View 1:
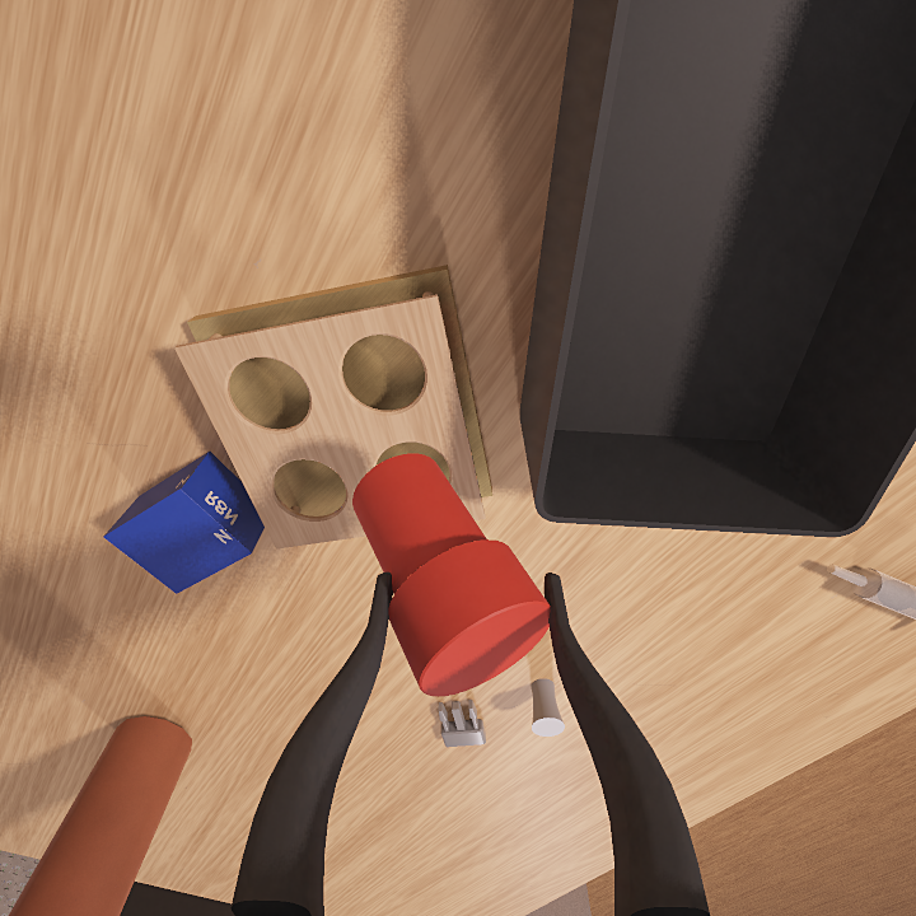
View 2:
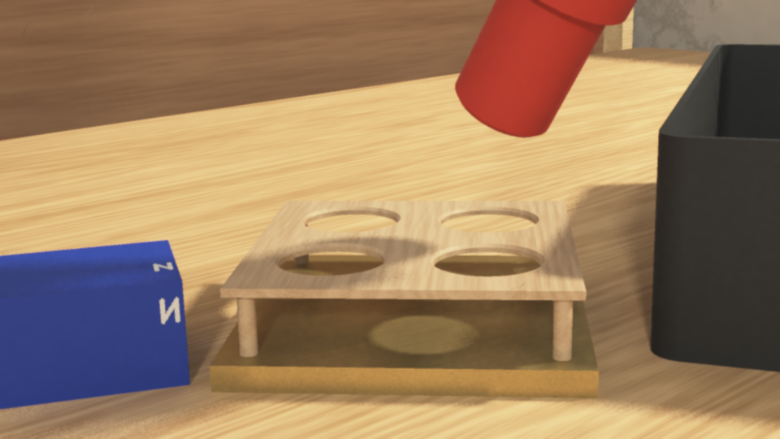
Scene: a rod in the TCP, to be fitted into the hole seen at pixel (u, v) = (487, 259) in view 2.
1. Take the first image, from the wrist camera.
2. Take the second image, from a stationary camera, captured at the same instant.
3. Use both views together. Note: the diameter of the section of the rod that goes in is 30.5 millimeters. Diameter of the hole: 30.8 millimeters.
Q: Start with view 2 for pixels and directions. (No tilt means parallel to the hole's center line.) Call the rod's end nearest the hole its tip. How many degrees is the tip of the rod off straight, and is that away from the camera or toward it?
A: 19°, away from the camera
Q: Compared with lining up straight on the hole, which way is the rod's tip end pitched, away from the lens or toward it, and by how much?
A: Away from the lens, 19°
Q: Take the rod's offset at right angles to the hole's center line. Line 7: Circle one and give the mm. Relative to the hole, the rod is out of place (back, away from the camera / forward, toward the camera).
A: Back, away from the camera, 22 mm
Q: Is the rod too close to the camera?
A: No.
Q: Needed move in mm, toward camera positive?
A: 22 mm
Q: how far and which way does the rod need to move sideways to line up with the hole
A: 4 mm left
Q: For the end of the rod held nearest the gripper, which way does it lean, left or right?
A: right
